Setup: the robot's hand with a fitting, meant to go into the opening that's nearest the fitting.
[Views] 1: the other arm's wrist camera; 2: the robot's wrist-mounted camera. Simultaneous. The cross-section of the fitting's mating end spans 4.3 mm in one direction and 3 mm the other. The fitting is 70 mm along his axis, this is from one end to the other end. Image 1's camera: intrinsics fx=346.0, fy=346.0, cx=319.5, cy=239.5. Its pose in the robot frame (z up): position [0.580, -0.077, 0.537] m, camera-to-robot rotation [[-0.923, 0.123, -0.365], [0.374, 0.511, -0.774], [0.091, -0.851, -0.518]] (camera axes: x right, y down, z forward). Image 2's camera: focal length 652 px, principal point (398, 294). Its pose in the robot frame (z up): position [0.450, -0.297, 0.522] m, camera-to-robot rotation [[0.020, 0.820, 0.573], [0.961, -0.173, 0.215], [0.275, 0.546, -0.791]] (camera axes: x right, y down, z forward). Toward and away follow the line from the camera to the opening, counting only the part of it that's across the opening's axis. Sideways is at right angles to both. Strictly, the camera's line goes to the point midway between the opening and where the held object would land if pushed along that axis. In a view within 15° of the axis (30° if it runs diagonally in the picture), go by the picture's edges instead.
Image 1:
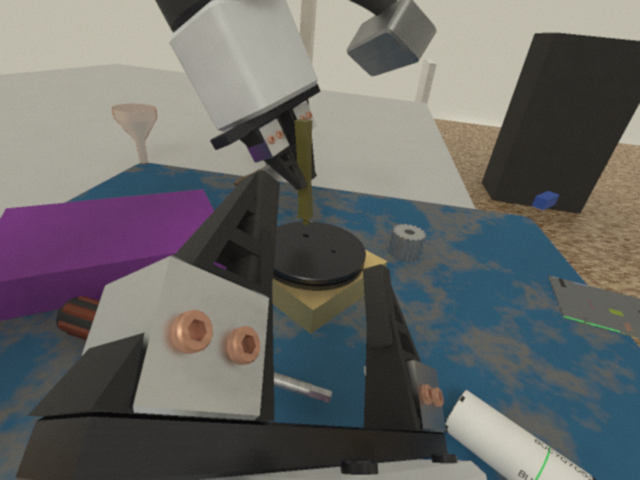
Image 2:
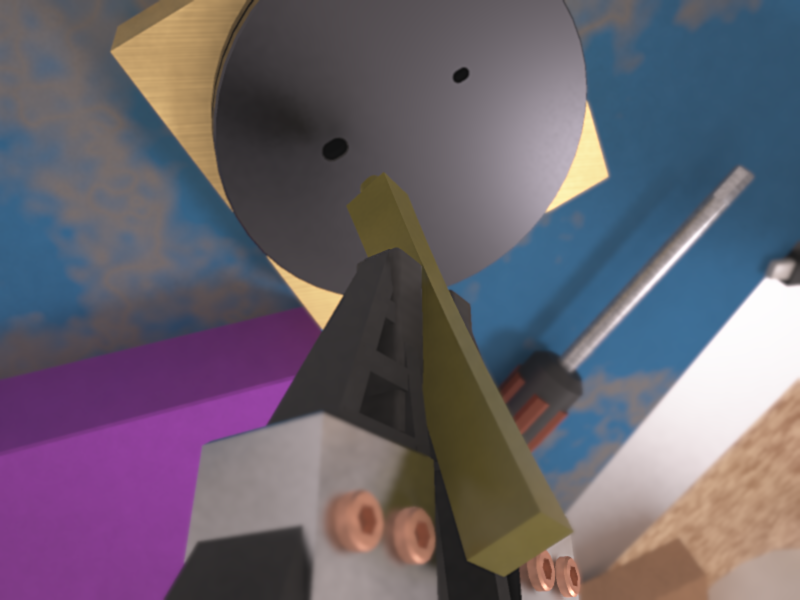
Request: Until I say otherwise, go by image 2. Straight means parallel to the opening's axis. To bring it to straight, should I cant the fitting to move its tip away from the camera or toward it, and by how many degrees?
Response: Tip away from the camera, 3°

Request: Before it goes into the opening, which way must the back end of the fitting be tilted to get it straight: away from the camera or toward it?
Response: The back end must be tilted 3° toward the camera.

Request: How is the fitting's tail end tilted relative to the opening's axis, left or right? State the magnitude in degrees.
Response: left, 4°

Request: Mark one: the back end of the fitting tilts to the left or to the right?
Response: left

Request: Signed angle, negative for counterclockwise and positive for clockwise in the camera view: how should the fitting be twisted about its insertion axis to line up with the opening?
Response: 16°

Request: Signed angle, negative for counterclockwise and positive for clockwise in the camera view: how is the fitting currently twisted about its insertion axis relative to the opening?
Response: -16°

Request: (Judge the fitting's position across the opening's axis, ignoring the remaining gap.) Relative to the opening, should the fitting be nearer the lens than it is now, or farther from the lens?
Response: Nearer
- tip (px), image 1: (305, 224)
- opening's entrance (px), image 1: (305, 235)
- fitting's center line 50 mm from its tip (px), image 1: (304, 153)
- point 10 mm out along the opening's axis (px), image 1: (306, 223)
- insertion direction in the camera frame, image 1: [-0.09, 0.85, 0.52]
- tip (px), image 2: (370, 184)
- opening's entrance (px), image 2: (335, 149)
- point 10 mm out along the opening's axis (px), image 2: (346, 170)
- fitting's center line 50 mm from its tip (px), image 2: (457, 391)
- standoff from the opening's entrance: 11.7 mm
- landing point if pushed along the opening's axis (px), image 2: (355, 159)
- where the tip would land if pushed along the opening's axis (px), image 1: (304, 238)
